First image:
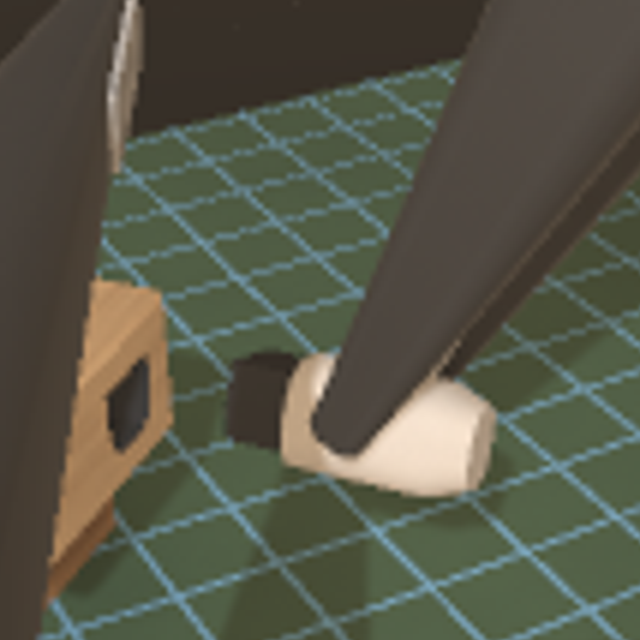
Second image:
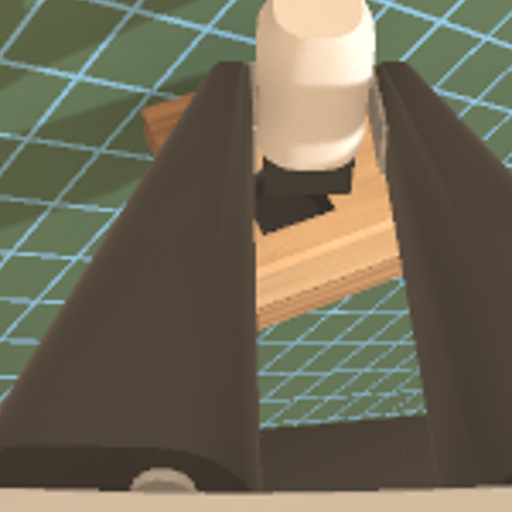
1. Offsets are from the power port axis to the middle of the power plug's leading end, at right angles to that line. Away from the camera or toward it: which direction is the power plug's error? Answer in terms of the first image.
Toward the camera.

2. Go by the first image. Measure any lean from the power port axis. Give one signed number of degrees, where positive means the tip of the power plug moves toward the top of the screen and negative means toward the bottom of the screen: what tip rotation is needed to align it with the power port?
-2.2

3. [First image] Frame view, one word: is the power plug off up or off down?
up

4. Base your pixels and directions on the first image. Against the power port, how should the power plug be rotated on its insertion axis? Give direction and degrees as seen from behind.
Anticlockwise 22.3°

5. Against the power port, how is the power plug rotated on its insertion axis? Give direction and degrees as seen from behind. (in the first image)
Clockwise 22.3°

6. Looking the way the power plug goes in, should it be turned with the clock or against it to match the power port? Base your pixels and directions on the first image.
Against it
